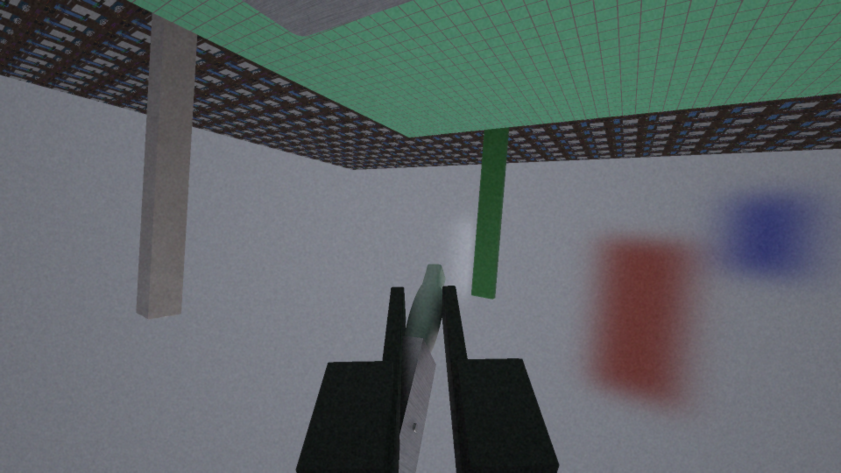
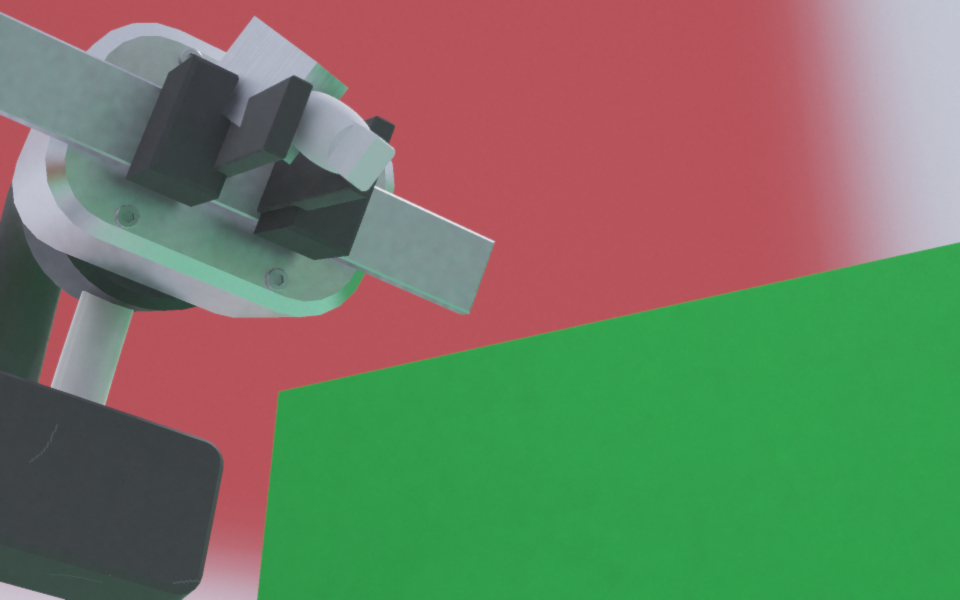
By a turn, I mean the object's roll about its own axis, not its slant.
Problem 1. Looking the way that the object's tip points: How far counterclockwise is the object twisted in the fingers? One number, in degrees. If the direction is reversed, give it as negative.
13
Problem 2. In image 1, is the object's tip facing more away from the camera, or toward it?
away
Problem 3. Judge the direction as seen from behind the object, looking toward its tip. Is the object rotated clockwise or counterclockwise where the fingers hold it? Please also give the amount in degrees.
counterclockwise, 13 deg
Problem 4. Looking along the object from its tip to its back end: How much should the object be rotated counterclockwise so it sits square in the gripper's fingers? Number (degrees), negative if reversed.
13
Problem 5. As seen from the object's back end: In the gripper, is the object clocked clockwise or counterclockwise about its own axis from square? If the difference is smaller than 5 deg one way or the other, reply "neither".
counterclockwise
